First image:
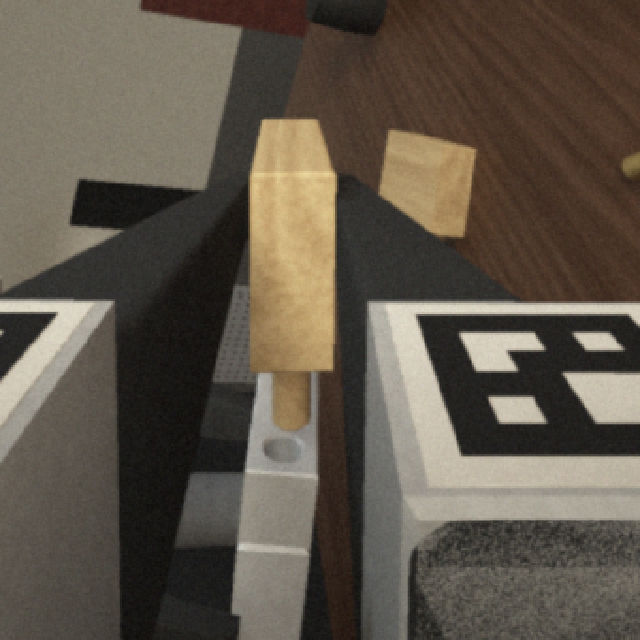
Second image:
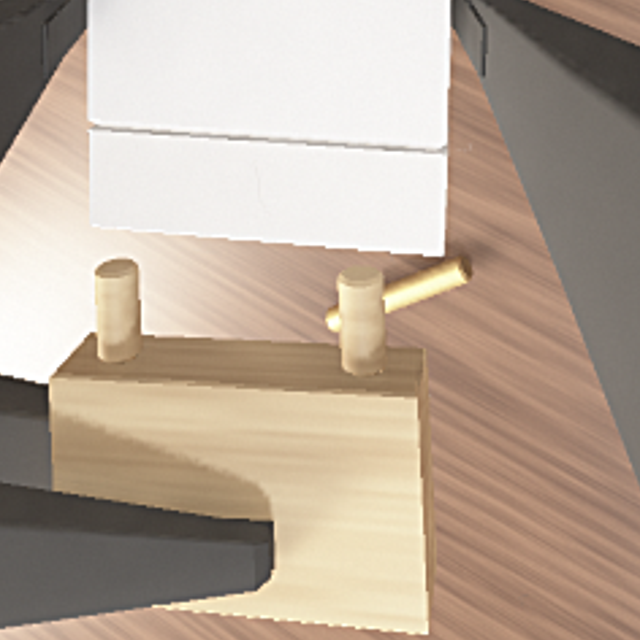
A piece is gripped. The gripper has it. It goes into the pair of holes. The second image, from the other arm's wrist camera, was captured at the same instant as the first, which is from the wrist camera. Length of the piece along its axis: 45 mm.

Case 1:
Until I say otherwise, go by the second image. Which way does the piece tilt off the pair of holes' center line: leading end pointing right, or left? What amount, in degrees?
3° left
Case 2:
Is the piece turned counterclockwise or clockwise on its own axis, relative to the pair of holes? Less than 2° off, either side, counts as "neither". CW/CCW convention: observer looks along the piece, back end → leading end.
counterclockwise
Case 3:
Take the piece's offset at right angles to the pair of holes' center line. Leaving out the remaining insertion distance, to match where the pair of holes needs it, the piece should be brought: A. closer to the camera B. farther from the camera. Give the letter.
A
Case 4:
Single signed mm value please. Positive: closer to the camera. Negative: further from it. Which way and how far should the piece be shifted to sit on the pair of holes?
1
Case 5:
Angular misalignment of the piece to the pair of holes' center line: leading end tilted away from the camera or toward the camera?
away
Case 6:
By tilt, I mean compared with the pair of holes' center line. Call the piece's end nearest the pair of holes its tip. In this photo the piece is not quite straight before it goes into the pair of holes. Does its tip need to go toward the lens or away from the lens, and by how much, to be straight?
Toward the lens, 6°
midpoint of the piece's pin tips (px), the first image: (290, 366)
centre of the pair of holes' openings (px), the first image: (288, 384)
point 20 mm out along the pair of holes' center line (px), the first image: (297, 294)
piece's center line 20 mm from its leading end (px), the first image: (290, 267)
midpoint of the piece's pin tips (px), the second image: (235, 269)
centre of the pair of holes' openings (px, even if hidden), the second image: (271, 221)
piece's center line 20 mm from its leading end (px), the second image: (241, 408)
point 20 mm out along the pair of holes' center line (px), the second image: (270, 353)
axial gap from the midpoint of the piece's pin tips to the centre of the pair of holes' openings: 8 mm
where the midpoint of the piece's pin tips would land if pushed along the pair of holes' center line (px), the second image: (235, 218)
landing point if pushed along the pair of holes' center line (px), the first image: (286, 400)
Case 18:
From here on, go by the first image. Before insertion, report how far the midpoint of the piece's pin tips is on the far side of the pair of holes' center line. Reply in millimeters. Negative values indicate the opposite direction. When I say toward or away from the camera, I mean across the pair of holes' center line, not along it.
-5
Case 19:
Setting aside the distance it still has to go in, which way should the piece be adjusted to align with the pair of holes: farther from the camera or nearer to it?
Farther
